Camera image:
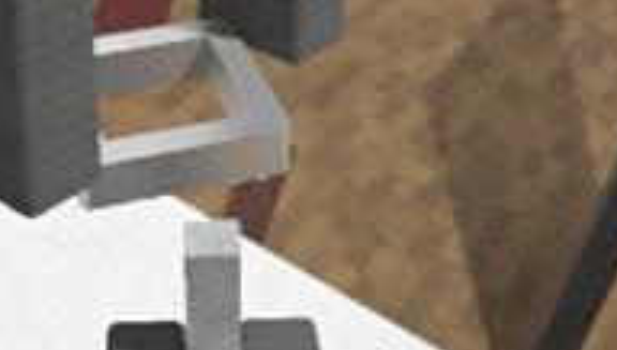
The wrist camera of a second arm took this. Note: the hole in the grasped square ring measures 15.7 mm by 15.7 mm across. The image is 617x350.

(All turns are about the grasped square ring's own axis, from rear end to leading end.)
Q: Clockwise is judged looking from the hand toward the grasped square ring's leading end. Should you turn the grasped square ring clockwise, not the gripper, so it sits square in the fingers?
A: no
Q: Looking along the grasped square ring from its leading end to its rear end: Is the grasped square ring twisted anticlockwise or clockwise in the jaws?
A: anticlockwise
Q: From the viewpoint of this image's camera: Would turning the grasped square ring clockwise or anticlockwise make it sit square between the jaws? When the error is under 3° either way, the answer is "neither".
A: anticlockwise
